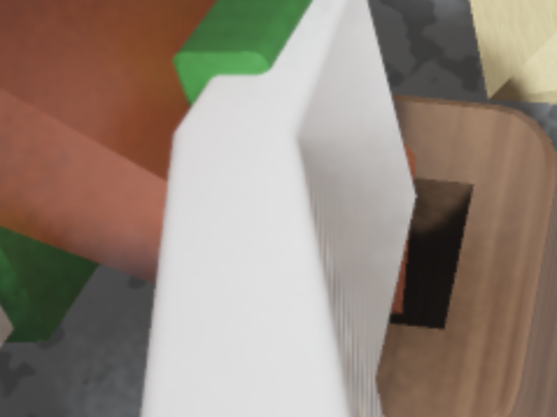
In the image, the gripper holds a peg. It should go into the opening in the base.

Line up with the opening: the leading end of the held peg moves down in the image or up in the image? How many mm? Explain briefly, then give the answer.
Tip at (330, 234), opening at (386, 247)
Gap along the axis ≈ 16.4 mm
Pushed straight in, it lands at (378, 267)
Its miss has a component of 20.4 px down in the image
Scale that way ≈ 7.88 px/mm
Offset = 20.4 / 7.88 = 2.6 mm
So: 2.6 mm up
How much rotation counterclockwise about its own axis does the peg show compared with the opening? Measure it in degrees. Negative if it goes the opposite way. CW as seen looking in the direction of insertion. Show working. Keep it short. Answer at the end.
Across its tip, its midline runs from (321, 308) to (338, 163)
Matched to the opening, that would run from (312, 308) to (347, 163)
So it's rolled about 7° counterclockwise
So: 7
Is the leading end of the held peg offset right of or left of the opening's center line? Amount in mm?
0.7 mm left
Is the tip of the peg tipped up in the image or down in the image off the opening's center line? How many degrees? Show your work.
Tip at (330, 234)
50 mm back along its center line: (68, 62)
If it were straight, that would be at (64, 50)
The difference has a component of 13.0 px down in the image
At about 13.84 px/mm, that's 13.0 / 13.84 = 0.9 mm
Its rear end leans asin(0.9 / 50) = 1° that way, so its tip points up in the image
So: 1 deg up
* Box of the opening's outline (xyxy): [295, 169, 474, 329]
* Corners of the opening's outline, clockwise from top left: (331, 169), (474, 183), (444, 329), (295, 313)
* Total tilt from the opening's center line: 1 deg
